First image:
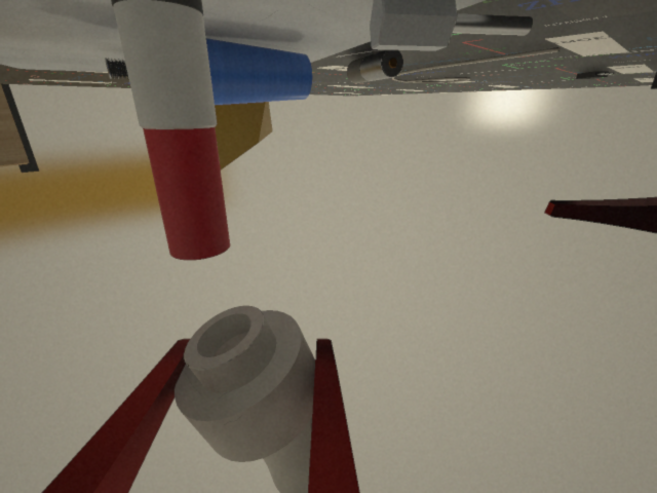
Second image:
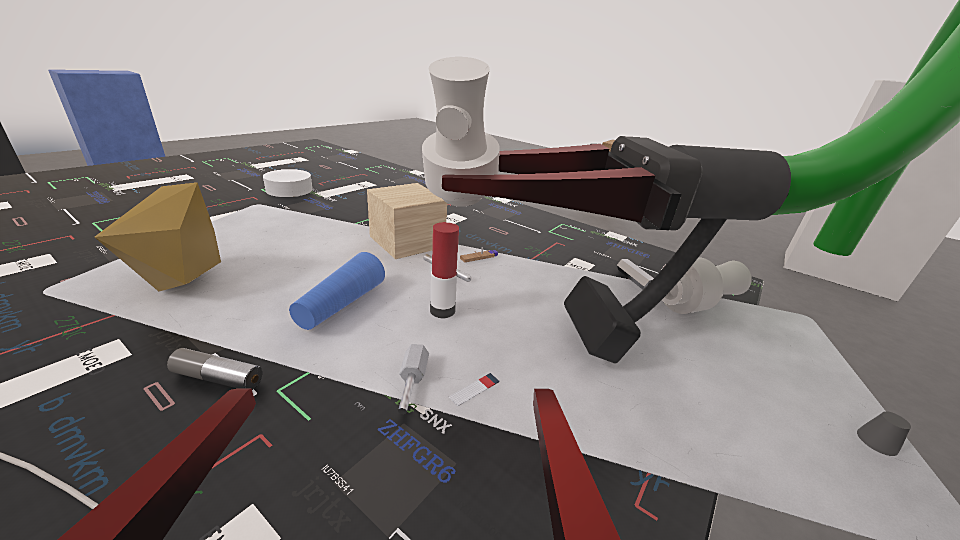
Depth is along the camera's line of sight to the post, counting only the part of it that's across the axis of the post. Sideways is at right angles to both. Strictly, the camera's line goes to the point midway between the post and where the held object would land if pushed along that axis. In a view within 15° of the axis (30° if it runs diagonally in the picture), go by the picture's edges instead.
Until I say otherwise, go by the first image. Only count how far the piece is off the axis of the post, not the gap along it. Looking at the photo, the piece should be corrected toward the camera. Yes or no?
No
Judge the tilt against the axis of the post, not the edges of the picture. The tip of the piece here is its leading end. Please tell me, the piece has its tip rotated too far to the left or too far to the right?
Too far to the left.
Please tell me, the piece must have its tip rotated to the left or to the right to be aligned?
To the right.
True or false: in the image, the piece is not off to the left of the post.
True
